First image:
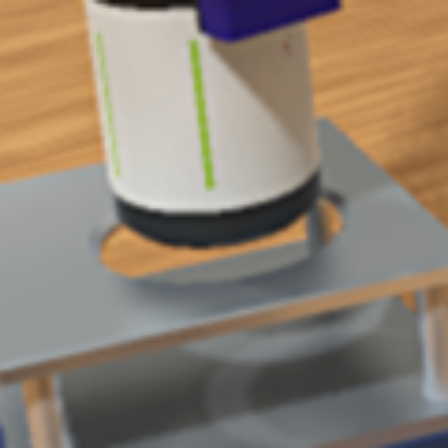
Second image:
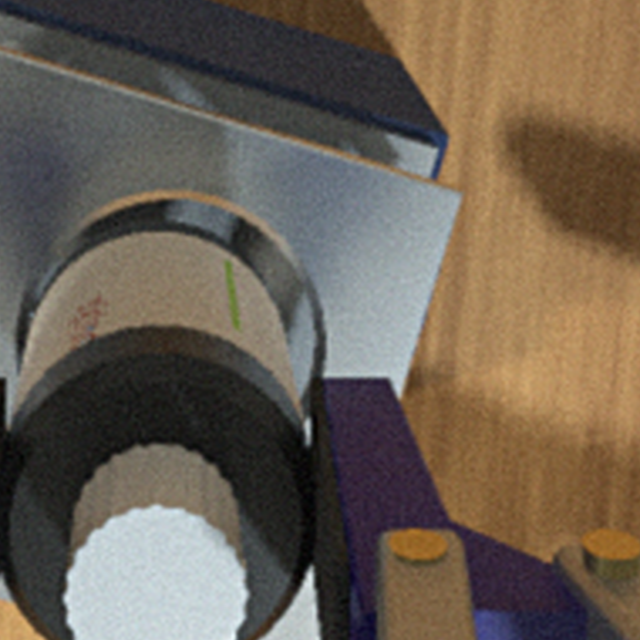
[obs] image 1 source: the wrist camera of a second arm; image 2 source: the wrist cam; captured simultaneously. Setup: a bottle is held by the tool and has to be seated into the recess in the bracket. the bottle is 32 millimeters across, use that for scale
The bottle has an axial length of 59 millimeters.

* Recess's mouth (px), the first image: (219, 224)
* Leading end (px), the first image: (219, 208)
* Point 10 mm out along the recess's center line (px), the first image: (210, 163)
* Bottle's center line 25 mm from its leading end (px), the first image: (201, 55)
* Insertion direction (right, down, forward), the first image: [0.13, 0.95, 0.29]
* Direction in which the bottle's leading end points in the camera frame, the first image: [0.11, 0.94, 0.32]
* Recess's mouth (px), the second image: (170, 345)
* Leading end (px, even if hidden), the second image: (156, 340)
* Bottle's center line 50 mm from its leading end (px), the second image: (156, 545)
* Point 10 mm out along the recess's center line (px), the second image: (168, 377)
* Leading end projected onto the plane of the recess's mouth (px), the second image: (157, 335)
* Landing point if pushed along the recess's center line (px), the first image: (220, 218)

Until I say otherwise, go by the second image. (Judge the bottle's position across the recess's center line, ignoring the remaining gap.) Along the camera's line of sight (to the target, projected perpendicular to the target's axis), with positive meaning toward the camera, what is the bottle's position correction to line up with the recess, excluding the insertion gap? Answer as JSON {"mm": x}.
{"mm": -1.2}

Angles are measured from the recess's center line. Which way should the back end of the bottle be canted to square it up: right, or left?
It should be canted left.

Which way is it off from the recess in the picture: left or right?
Left

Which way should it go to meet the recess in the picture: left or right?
Right

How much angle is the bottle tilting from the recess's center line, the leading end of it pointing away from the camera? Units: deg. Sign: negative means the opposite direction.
0
